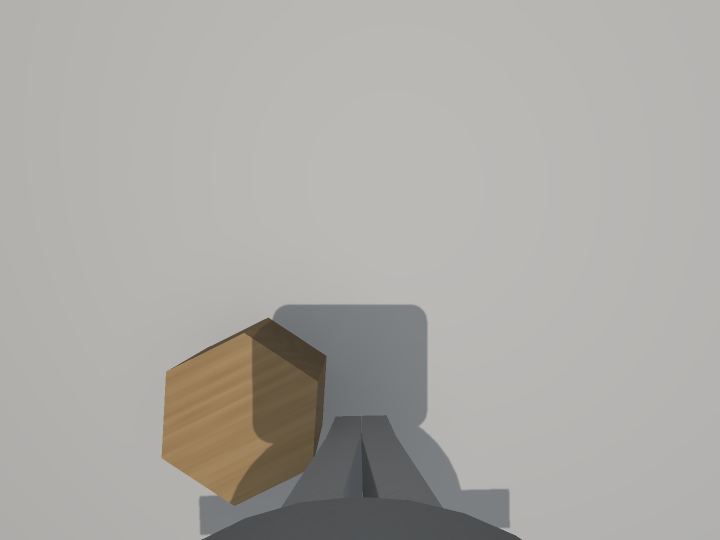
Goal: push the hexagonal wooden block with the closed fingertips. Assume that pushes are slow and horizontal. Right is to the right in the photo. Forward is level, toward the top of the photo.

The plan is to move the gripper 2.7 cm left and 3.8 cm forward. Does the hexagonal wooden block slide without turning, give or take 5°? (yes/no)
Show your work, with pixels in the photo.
The push goes from [361, 447] to [286, 343].
In the photo, it goes mostly up.
The center of mass is at [253, 401].
The push's line passes right of the center of mass.
Pushing up, right of the center of mass, turns it counterclockwise.
Answer: no
